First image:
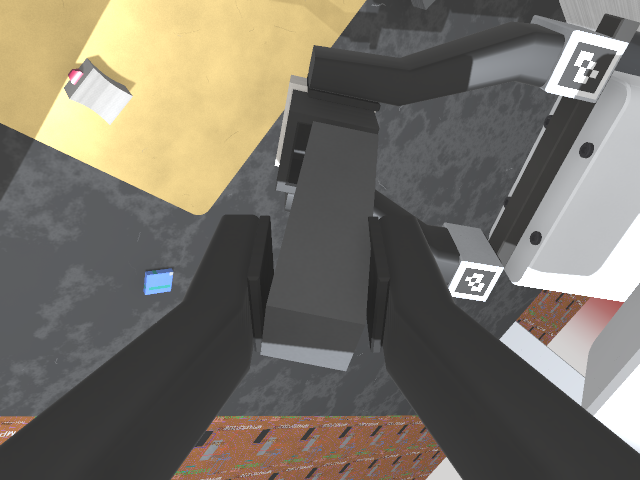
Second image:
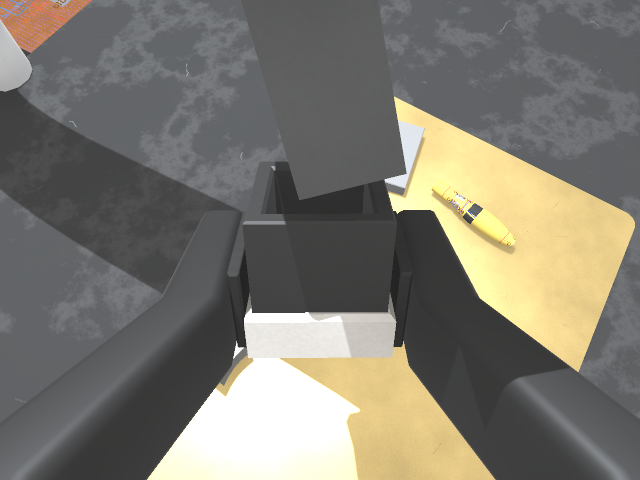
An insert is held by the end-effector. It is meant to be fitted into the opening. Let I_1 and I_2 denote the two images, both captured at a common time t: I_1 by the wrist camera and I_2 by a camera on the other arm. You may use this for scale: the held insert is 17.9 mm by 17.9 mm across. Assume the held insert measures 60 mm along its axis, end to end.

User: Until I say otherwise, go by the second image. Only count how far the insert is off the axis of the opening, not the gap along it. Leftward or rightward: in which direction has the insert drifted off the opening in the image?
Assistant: Rightward

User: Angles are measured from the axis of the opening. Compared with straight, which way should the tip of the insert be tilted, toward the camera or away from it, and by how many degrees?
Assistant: Away from the camera, 4°

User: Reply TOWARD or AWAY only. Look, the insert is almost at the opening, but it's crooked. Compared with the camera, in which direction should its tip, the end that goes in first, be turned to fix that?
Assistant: AWAY

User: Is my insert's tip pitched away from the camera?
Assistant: No.

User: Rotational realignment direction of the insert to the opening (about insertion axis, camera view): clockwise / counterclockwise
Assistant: clockwise

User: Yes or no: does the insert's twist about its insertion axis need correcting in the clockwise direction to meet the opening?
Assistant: Yes

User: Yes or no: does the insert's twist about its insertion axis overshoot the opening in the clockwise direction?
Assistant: No

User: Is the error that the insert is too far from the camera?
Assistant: No

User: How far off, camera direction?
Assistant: 3 mm too close to the camera.

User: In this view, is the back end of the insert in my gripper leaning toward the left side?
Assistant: Yes

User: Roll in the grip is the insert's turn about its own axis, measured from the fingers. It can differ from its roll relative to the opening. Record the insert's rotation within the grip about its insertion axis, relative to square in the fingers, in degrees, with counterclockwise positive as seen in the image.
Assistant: -8°
